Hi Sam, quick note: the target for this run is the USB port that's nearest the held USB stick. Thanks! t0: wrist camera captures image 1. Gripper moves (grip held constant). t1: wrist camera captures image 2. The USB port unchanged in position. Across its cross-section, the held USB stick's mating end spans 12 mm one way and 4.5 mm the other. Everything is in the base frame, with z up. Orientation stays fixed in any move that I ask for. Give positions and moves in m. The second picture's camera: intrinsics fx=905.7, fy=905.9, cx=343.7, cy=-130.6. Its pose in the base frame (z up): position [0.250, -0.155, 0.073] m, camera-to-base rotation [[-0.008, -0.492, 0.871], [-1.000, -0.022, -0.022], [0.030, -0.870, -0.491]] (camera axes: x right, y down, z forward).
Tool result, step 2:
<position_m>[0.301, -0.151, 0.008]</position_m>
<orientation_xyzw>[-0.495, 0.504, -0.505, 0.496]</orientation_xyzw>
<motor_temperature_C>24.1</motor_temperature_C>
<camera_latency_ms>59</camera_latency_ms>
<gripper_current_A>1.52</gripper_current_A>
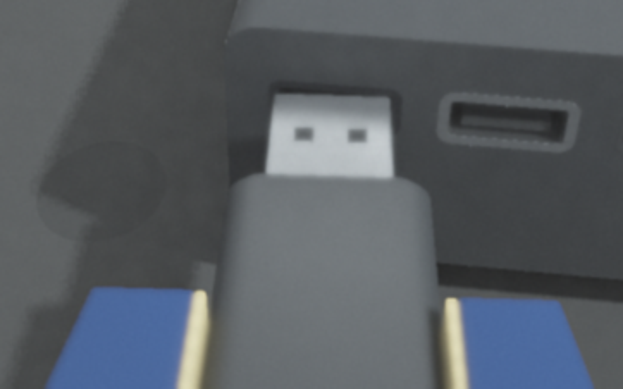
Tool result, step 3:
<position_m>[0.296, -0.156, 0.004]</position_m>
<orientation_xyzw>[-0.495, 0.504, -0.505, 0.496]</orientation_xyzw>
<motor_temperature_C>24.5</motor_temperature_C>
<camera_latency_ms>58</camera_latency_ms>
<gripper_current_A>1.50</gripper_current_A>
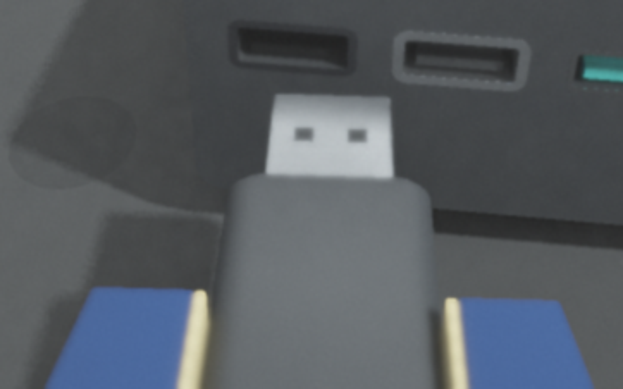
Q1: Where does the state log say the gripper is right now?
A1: [0.296, -0.156, 0.004]

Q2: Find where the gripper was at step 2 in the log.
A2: [0.301, -0.151, 0.008]
